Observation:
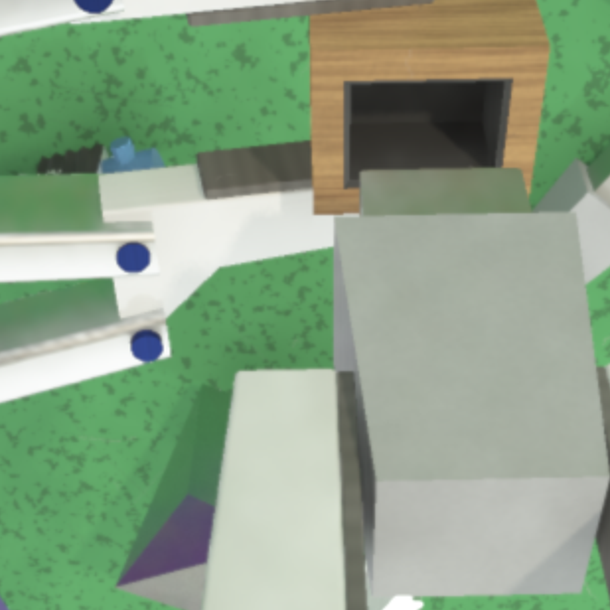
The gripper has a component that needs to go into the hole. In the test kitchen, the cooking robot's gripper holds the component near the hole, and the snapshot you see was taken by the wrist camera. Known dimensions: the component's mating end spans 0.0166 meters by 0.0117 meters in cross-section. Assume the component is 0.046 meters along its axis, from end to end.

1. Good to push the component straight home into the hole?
Yes. It's lined up and straight, so guide it straight in.
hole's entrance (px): (425, 135)
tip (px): (436, 214)
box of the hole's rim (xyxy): [349, 84, 505, 183]
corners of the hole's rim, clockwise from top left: (350, 87), (505, 84), (494, 180), (349, 183)
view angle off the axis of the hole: 31 deg
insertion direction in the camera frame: [-0.02, -0.74, 0.68]
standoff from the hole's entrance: 16 mm
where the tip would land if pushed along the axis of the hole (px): (425, 135)
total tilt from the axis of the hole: 0 deg
